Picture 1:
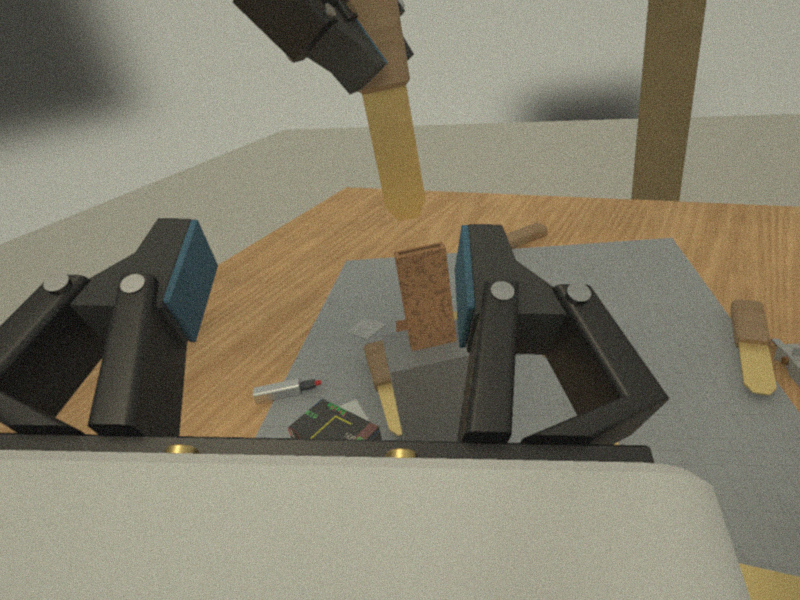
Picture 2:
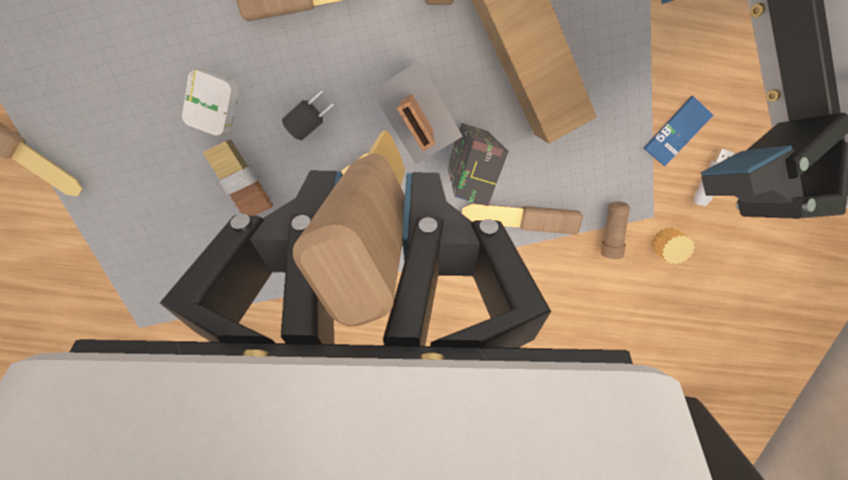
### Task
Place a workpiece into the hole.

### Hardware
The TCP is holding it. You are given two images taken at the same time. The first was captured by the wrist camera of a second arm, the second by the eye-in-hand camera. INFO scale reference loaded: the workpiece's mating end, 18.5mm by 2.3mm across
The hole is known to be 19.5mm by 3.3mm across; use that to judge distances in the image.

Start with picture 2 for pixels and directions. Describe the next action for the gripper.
Swing the workpiece's tail end 3° up in the image, pivoting on its tip. Turn it 7° counterclockwise, as seen from its tail end. Move the workpiece 9.2 mm right and 7.2 mm up in the image. Then slide it straight in.
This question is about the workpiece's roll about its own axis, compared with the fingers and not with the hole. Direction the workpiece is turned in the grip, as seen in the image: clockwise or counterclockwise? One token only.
counterclockwise
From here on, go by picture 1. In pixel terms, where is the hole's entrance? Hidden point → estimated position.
(419, 249)
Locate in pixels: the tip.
(408, 218)
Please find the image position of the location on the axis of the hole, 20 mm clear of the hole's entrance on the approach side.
(413, 207)
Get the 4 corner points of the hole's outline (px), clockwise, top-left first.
(397, 252), (439, 243), (441, 246), (398, 255)
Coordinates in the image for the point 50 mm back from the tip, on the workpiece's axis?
(387, 105)
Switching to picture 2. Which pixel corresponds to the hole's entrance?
(416, 126)
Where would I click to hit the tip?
(395, 146)
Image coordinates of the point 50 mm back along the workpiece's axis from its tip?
(381, 181)
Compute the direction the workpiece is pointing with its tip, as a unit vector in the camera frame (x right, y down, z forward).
[0.01, -0.43, 0.90]
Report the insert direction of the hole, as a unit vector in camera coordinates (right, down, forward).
[-0.02, -0.38, 0.92]
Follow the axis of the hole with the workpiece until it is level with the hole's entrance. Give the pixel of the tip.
(396, 142)
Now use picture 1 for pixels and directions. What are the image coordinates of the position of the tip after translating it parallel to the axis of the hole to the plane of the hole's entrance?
(411, 240)
